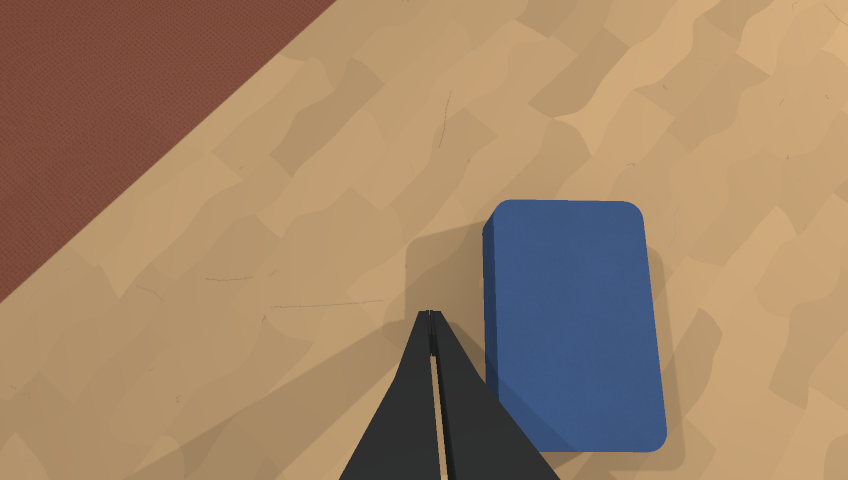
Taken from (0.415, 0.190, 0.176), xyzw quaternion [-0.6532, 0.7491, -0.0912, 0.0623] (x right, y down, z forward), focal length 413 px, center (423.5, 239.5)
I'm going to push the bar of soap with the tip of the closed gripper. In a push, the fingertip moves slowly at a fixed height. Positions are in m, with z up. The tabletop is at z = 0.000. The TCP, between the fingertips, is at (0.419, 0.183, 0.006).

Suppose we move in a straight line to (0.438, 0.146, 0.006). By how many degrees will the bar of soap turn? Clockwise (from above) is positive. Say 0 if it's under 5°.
17
